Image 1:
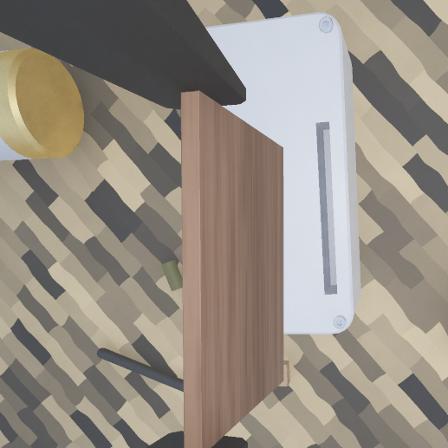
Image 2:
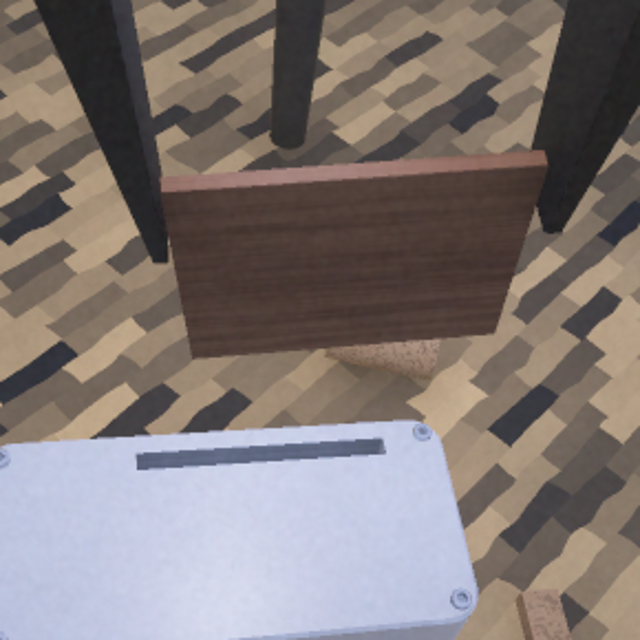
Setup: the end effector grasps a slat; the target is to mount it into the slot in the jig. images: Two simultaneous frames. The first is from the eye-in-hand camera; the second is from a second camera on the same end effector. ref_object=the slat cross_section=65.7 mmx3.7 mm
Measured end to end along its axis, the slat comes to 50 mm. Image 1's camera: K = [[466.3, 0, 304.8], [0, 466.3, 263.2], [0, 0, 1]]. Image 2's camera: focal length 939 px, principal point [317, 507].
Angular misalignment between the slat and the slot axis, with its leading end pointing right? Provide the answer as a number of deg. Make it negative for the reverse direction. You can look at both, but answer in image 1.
4
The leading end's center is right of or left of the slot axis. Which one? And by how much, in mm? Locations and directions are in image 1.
Left, 6.2 mm
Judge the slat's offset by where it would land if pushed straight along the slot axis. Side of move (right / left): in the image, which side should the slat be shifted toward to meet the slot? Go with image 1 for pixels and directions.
Right
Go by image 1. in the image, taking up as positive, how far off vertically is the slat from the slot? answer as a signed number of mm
-13.8 mm
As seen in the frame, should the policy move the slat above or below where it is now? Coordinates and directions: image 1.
Above
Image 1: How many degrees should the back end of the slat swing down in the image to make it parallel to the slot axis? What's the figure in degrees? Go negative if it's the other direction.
6
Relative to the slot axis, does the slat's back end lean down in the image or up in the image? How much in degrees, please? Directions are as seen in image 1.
Up, 6°
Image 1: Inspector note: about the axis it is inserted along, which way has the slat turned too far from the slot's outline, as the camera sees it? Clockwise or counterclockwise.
clockwise
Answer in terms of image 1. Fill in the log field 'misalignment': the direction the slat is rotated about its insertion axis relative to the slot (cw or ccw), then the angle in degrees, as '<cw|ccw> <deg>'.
cw 2
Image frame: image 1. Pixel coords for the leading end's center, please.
[277, 265]
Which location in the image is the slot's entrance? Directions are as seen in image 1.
[326, 210]
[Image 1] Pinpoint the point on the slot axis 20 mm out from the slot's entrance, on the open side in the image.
[319, 212]
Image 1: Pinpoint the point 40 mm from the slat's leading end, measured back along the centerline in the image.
[215, 272]
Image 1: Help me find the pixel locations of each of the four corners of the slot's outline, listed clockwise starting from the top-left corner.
[315, 122], [329, 121], [337, 294], [324, 294]
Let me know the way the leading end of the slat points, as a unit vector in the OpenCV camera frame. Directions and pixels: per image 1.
[0.26, -0.04, 0.97]
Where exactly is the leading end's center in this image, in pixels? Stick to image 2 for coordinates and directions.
[343, 340]
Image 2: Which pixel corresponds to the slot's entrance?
[263, 453]
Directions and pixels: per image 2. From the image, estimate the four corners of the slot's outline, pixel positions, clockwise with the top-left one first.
[135, 453], [382, 437], [386, 453], [136, 470]
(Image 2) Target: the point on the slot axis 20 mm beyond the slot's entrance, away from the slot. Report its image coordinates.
[268, 411]
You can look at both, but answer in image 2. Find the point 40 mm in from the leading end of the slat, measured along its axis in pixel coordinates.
[352, 211]
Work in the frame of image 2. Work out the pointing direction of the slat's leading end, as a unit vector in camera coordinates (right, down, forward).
[-0.01, 0.41, 0.91]
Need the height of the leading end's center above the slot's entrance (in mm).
55.6 mm
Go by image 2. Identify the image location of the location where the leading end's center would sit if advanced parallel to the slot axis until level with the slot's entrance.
[316, 472]
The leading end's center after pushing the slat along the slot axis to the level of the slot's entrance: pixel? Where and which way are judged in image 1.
[311, 245]
